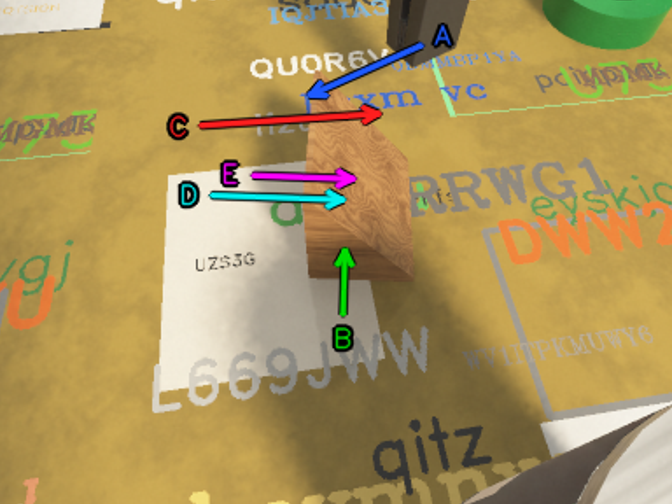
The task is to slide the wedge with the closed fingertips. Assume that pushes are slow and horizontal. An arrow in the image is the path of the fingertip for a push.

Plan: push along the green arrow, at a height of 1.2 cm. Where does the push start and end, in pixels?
From (343, 313) to (345, 250)

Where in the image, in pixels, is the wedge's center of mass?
(348, 190)

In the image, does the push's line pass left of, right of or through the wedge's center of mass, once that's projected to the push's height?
Through it

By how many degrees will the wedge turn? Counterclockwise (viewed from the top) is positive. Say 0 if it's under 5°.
0
